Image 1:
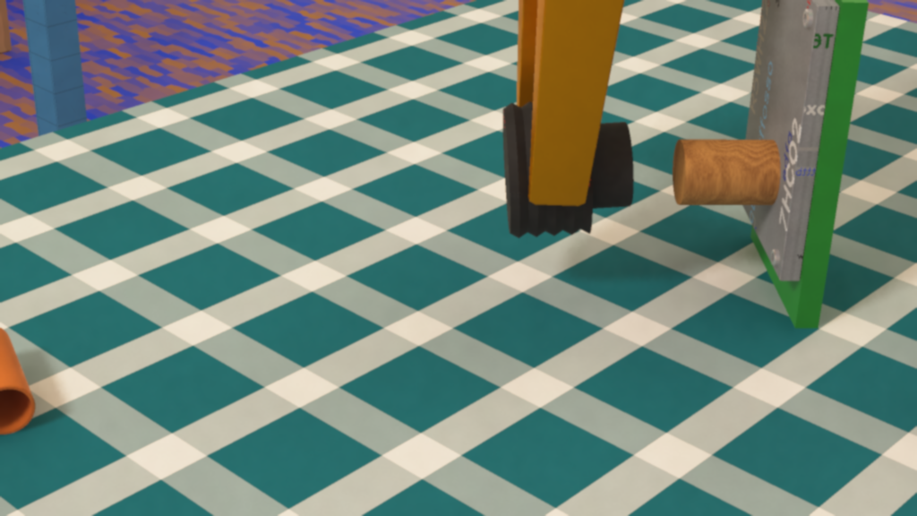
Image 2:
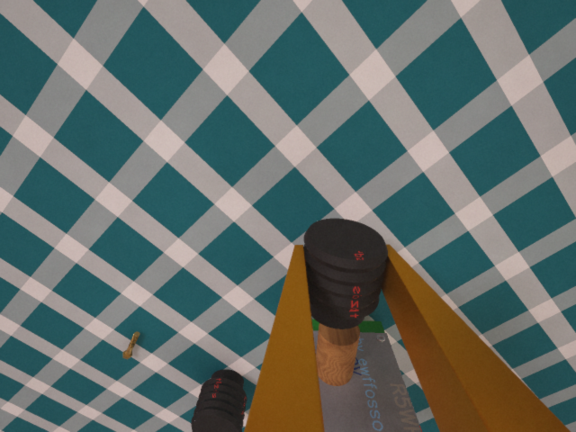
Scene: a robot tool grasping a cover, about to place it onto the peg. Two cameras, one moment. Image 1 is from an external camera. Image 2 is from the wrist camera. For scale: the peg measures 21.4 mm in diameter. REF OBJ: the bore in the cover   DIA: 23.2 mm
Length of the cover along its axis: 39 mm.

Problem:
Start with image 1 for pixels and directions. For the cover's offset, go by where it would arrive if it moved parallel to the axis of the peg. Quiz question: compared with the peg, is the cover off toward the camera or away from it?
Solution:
Toward it
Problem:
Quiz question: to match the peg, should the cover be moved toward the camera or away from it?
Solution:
Away from it
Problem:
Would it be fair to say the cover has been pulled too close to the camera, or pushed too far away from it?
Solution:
pulled
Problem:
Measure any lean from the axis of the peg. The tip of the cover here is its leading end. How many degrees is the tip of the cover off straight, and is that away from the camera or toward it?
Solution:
2°, toward the camera
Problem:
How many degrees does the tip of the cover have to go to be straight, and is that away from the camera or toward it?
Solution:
2°, away from the camera
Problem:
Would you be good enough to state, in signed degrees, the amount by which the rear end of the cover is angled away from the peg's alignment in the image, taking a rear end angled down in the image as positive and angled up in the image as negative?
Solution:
+4°
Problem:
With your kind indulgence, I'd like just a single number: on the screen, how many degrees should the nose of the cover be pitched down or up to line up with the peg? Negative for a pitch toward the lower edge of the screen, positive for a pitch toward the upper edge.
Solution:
-4°
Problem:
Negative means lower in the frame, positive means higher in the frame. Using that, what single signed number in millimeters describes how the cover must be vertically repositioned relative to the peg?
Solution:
-3 mm
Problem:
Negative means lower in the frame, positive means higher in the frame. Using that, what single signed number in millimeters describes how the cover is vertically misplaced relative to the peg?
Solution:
+3 mm
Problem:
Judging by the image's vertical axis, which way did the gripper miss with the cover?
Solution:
Up
